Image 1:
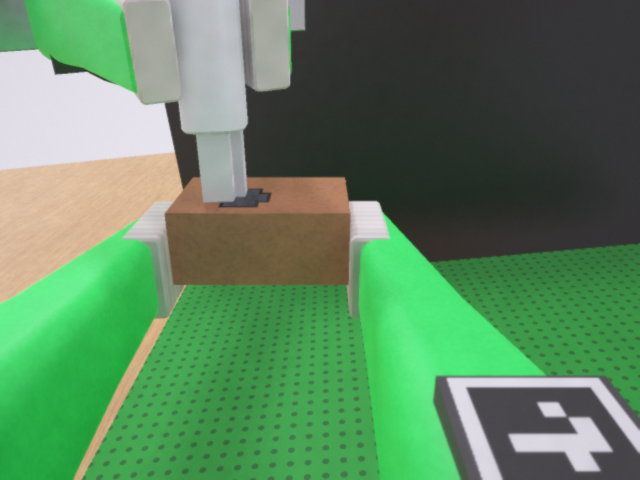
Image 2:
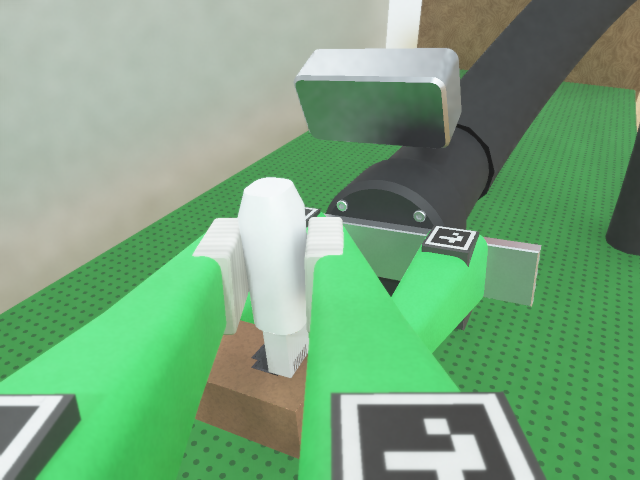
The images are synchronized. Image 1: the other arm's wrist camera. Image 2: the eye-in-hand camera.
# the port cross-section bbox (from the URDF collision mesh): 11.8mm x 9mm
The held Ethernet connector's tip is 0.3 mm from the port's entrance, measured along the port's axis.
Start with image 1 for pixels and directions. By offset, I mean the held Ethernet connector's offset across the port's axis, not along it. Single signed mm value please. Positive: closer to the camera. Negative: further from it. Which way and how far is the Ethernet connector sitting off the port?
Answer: -1.6
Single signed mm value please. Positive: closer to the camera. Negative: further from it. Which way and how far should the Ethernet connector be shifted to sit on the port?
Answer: 1.6
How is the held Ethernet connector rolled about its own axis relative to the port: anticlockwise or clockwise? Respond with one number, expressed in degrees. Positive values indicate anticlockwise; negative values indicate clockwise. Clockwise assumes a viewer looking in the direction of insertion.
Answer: 2.8
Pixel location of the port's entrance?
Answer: (242, 197)
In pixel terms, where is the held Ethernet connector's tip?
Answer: (222, 194)
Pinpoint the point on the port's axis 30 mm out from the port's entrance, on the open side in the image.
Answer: (233, 56)
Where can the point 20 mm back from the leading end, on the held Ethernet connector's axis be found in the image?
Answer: (213, 104)
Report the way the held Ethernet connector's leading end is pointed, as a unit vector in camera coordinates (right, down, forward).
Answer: [0.02, 0.93, 0.38]
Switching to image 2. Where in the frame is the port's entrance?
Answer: (277, 356)
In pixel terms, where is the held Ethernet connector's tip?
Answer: (289, 361)
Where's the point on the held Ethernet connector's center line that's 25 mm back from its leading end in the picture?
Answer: (280, 284)
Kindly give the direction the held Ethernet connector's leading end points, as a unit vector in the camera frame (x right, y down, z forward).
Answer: [0.06, 0.87, 0.48]
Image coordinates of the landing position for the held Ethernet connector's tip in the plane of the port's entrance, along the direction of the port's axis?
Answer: (290, 362)
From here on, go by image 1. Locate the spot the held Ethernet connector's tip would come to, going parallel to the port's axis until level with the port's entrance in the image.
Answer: (222, 196)
